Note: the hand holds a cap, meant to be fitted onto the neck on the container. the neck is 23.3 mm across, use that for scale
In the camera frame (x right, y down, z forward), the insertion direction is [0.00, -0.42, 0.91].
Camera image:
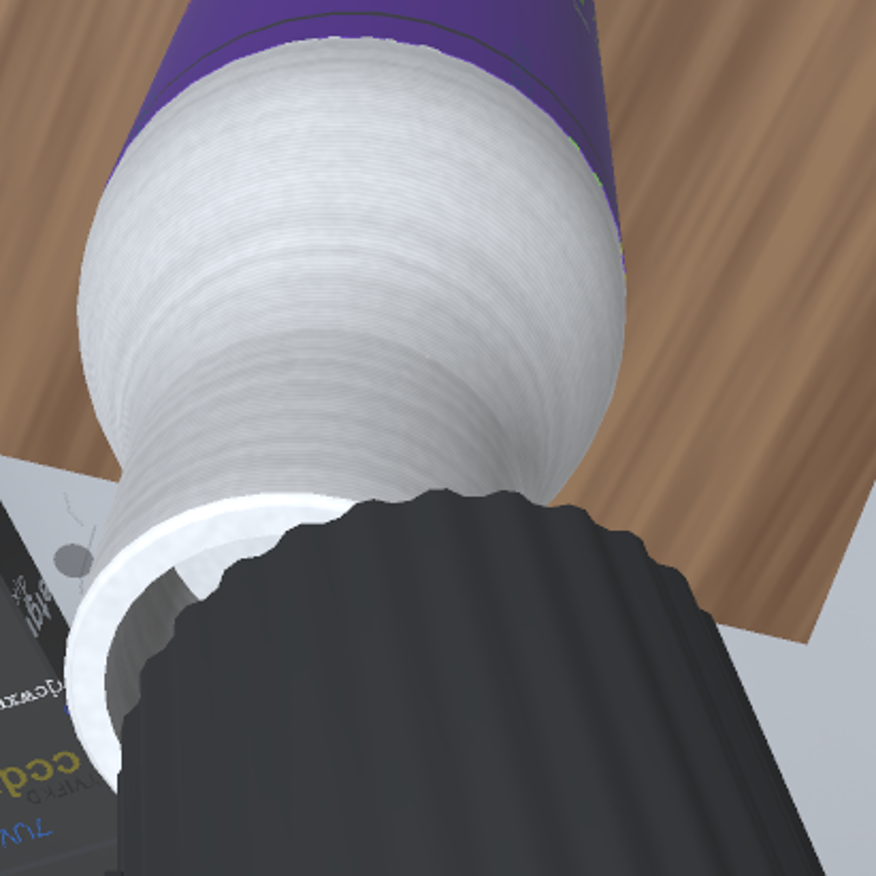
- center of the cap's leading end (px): (433, 752)
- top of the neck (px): (295, 695)
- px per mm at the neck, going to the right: 19.9
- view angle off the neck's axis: 38°
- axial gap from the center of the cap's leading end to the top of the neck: 5.9 mm
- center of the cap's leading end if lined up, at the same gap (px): (283, 773)
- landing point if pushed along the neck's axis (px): (437, 675)
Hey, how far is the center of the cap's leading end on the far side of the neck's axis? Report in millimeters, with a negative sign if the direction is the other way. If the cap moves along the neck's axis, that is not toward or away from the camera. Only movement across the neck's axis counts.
-2.0
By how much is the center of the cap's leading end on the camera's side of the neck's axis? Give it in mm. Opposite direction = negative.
+2.0
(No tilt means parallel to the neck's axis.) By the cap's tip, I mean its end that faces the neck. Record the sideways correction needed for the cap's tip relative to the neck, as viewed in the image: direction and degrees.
Right, 10°
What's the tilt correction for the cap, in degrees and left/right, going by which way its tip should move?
10° right
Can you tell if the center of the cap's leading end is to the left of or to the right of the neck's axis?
right
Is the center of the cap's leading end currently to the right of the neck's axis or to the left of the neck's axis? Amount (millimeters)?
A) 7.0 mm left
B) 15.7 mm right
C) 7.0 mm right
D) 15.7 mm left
C
